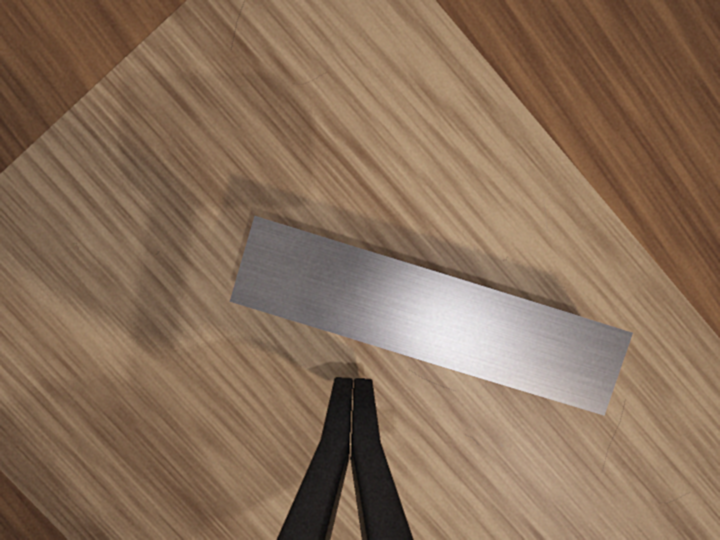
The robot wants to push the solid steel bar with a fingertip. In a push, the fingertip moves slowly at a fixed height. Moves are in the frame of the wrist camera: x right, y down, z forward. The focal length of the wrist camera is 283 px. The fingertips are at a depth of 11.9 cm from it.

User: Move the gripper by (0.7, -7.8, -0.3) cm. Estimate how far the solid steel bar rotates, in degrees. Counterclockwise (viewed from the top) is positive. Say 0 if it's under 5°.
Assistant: -40
